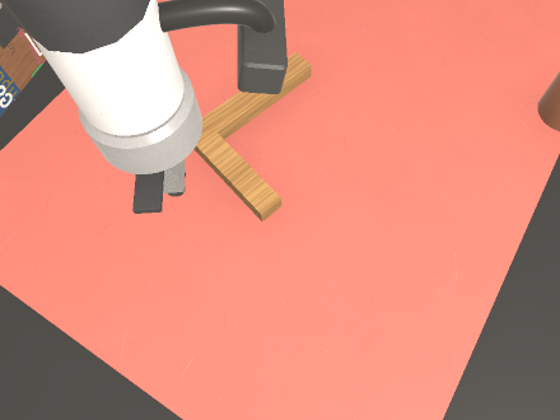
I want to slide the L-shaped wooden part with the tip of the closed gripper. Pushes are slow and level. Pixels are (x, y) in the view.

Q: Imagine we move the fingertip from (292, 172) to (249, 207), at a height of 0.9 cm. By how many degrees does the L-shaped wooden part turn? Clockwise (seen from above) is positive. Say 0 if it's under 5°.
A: 20

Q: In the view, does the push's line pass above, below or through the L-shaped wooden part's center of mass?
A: Below it

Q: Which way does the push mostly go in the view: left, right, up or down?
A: left
